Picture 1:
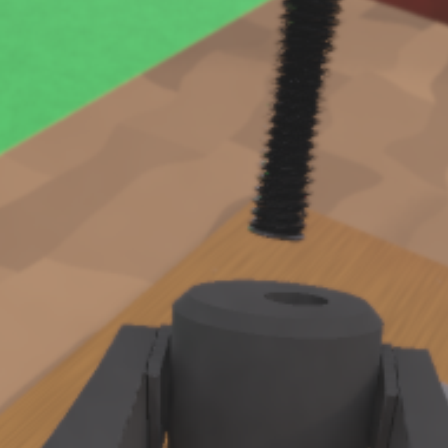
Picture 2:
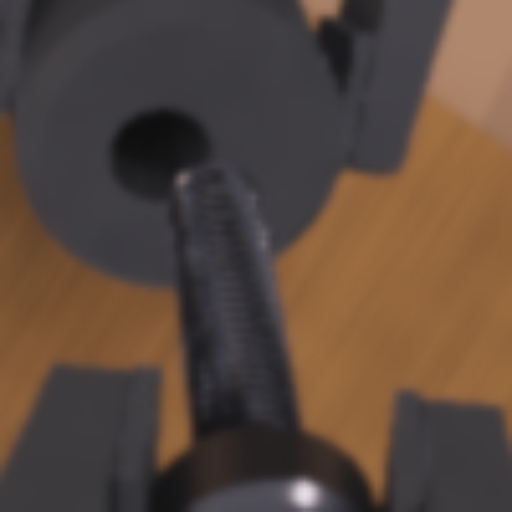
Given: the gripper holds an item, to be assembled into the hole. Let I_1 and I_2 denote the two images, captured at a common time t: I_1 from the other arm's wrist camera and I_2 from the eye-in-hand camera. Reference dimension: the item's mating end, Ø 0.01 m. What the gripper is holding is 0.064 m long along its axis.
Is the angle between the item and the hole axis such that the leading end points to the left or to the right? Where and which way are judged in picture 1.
Left
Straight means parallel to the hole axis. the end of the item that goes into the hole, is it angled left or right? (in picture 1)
left
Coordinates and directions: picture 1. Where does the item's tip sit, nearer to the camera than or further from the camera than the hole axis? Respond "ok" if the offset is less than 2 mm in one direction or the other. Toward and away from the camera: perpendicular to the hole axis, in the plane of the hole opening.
ok
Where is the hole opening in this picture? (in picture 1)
x=296, y=298
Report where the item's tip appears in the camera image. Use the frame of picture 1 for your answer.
x=276, y=235
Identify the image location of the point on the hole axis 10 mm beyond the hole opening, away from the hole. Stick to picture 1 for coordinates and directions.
x=301, y=239
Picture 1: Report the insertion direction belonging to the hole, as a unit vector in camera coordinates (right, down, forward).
[-0.10, 0.95, 0.30]
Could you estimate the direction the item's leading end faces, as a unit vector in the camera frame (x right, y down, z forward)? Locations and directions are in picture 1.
[-0.17, 0.93, 0.32]
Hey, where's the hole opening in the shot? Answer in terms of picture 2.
x=161, y=156
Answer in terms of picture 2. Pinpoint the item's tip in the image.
x=214, y=204
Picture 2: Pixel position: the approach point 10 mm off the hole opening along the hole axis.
x=172, y=202
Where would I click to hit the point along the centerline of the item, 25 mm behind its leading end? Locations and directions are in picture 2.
x=232, y=328
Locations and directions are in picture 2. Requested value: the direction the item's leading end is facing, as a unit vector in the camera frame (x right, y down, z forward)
[-0.15, -0.60, 0.79]
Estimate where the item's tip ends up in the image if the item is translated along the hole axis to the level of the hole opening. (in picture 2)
x=201, y=156
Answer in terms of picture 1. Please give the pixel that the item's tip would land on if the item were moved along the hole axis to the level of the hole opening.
x=271, y=297
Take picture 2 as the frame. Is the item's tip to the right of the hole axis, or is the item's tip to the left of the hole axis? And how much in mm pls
4.2 mm right
